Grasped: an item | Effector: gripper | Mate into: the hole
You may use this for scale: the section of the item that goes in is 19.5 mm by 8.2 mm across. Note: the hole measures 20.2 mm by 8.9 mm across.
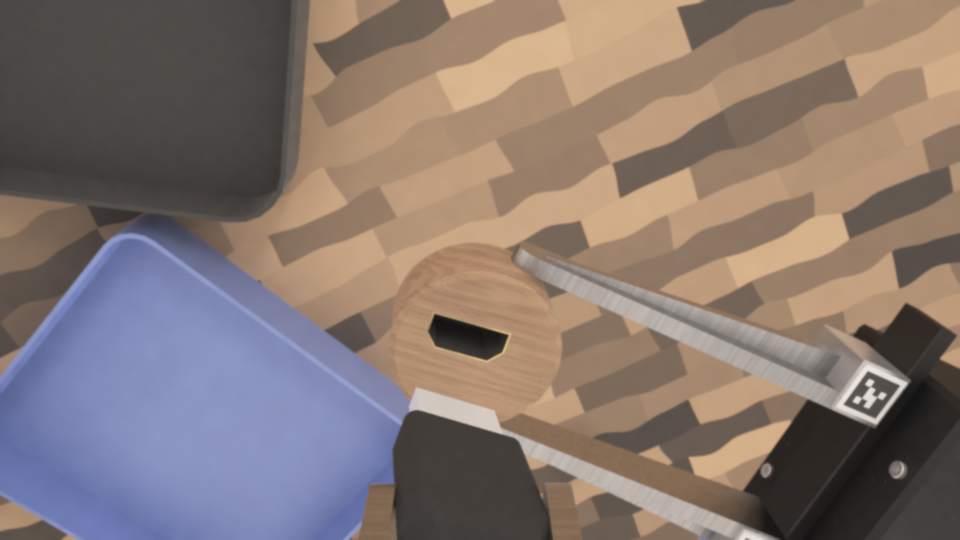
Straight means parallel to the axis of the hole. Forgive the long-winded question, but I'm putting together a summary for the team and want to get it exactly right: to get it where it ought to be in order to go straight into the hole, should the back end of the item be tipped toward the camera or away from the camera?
Away

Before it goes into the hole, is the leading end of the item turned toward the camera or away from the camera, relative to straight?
away

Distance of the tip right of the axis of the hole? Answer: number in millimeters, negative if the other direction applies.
-5.3

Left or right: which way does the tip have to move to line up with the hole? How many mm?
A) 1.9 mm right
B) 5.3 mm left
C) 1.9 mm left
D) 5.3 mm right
D

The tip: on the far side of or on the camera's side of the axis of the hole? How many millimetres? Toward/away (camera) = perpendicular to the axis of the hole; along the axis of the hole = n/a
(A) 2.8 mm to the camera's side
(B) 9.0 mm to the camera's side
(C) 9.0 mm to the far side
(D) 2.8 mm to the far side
C

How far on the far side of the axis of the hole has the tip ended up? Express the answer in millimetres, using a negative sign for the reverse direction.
9.0

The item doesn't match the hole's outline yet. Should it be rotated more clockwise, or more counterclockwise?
It should be rotated more counterclockwise.

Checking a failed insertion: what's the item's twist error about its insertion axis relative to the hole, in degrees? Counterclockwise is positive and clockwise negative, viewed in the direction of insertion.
-3°

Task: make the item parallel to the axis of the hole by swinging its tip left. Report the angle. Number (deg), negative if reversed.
-5

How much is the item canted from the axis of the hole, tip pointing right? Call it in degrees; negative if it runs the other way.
-5

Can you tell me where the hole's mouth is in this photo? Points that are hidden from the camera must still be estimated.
(466, 338)

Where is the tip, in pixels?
(449, 414)

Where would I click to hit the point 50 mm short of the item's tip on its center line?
(476, 536)

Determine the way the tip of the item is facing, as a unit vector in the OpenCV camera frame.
[-0.13, -0.24, 0.96]

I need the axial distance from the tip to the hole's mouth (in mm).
20.7 mm

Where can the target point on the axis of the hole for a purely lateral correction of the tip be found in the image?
(470, 379)

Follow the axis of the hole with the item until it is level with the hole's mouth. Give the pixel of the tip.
(448, 371)

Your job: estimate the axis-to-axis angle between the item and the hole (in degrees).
9°
